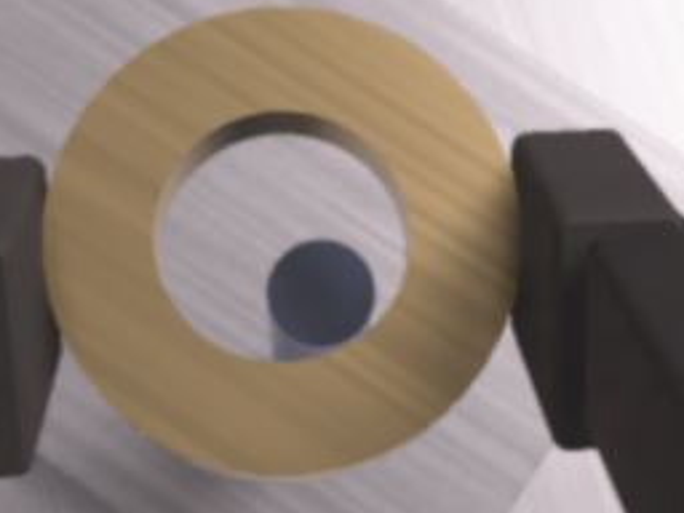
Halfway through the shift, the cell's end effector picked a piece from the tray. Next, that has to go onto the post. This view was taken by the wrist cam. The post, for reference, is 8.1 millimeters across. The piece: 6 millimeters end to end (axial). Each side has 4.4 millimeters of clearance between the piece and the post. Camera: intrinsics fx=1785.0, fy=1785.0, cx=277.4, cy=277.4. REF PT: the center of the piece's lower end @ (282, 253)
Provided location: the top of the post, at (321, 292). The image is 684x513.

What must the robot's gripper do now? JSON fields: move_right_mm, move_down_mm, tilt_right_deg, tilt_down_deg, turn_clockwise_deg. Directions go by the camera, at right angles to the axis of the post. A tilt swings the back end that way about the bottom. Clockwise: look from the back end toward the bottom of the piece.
{"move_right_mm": 2.8, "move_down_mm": 1.1, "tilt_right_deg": 0, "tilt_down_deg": 0, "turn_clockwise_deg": 0}
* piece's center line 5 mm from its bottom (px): (282, 237)
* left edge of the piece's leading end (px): (54, 253)
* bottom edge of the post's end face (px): (321, 346)
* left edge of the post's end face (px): (266, 292)
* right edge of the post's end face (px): (376, 292)
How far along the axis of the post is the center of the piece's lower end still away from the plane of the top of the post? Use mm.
Hard to tell from nearly end-on: probably 1 to 15 mm. A look from the side would help.
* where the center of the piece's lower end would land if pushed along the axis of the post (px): (283, 277)
